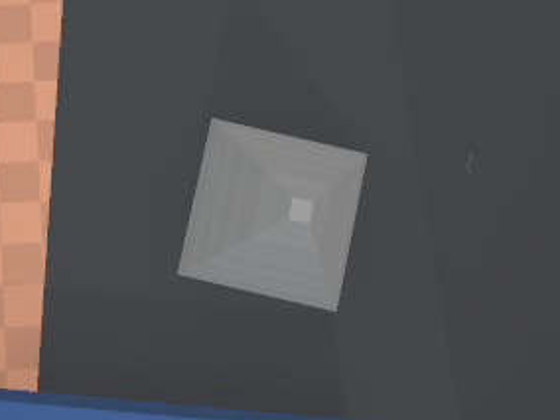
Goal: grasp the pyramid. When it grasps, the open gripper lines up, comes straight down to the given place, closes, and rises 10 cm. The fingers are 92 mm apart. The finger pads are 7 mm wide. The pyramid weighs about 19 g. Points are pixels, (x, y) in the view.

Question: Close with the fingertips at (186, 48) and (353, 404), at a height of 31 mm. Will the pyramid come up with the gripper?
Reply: No.
